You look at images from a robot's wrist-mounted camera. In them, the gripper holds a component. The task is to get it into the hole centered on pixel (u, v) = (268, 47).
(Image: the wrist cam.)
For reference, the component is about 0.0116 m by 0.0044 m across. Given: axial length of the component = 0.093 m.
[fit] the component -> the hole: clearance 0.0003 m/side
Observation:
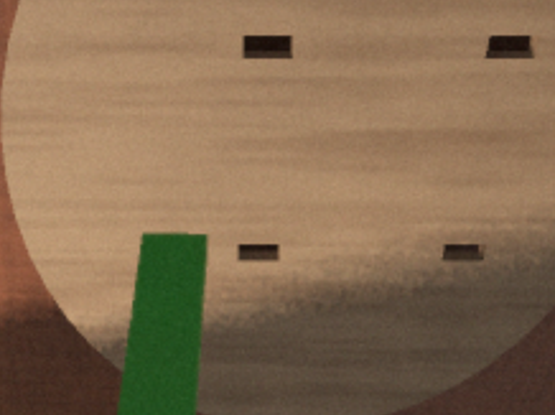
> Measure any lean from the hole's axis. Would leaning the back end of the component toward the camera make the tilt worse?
No
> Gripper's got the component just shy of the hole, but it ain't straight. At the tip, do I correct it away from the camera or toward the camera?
Away
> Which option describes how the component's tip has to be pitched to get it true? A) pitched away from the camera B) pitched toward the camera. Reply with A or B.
A
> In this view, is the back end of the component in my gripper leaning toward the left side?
Yes
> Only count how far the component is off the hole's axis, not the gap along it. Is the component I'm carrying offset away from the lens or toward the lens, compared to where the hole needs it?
It's offset away from the lens.
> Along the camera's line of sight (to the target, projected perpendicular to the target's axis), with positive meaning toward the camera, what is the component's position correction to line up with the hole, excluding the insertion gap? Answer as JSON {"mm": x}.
{"mm": 4}
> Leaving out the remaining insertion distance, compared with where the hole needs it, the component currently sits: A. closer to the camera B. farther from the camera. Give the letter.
B
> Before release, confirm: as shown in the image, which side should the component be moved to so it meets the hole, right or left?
Right
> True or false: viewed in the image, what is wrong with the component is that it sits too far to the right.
False
